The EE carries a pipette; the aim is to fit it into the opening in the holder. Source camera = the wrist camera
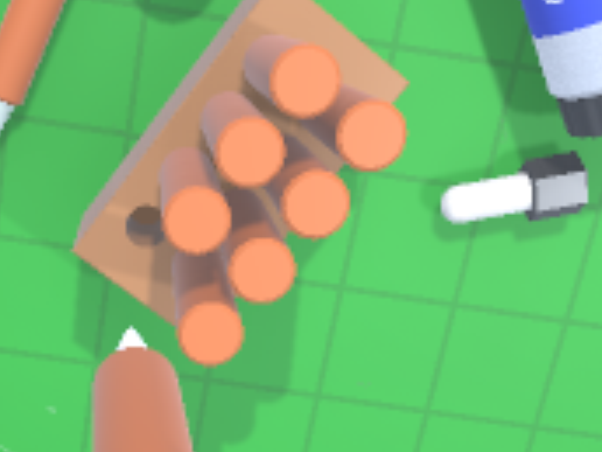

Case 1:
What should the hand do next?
Tilt the pipette's rear end 2.5 deg to the left, pivoting on its tip. Shift the pipette 3.0 mm to the right and 4.5 mm toward the top of the picture. Then push it straight in.

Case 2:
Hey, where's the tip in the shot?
(130, 333)

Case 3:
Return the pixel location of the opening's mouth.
(146, 226)

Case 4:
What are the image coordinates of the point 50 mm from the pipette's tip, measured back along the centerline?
(138, 417)

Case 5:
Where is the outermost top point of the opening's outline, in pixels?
(146, 205)

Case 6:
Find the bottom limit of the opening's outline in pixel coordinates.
(146, 247)

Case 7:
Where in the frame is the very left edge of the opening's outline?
(125, 226)

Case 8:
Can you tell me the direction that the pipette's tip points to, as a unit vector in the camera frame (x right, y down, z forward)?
[-0.04, -0.33, 0.94]

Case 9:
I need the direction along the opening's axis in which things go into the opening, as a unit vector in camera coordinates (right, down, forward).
[0.00, -0.35, 0.94]

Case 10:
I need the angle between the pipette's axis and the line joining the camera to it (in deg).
15.9 deg

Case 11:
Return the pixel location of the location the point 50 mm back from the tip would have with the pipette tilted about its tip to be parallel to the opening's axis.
(125, 422)

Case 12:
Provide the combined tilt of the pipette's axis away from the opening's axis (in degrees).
2.7 deg
